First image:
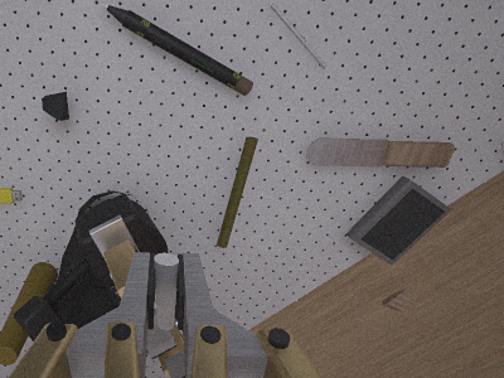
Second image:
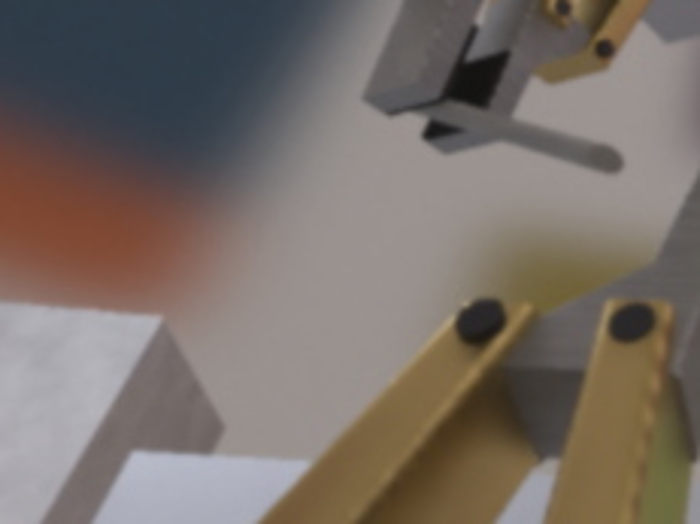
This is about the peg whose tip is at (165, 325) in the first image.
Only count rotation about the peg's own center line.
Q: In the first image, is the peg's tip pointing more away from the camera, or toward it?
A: away
